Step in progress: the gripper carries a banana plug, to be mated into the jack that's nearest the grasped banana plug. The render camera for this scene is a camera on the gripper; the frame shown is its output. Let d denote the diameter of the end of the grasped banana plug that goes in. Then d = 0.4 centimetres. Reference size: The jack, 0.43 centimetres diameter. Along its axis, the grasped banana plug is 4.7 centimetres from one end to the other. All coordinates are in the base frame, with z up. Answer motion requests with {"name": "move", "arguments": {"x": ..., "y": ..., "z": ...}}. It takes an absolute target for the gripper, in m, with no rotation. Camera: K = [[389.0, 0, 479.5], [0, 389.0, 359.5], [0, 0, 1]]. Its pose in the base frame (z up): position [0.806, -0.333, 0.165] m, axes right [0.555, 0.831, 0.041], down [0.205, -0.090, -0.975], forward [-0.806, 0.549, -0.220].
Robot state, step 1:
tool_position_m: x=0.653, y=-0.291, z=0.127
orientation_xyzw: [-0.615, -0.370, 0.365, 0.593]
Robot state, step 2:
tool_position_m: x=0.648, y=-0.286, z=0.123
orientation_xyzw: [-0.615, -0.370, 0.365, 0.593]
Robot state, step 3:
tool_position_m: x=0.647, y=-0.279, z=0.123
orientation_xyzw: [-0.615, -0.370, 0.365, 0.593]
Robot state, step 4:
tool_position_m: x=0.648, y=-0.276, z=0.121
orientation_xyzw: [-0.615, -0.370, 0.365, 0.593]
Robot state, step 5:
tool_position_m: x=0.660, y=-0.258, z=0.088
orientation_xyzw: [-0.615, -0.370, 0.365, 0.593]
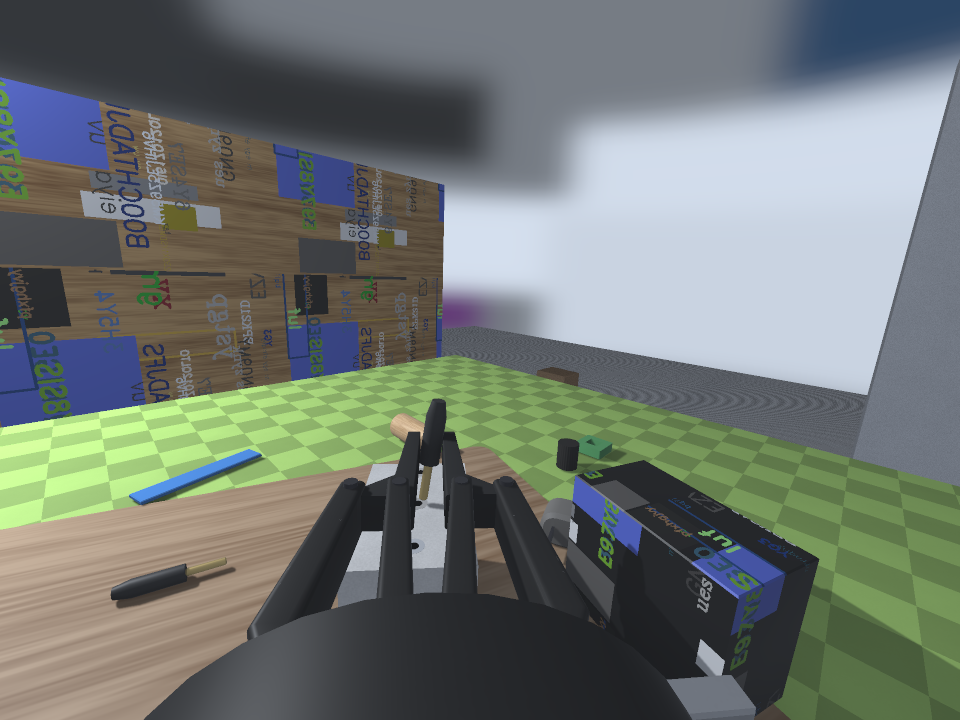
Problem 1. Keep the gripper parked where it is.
{"name": "move", "arguments": {"x": 0.660, "y": -0.258, "z": 0.088}}
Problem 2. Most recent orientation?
[-0.615, -0.370, 0.365, 0.593]
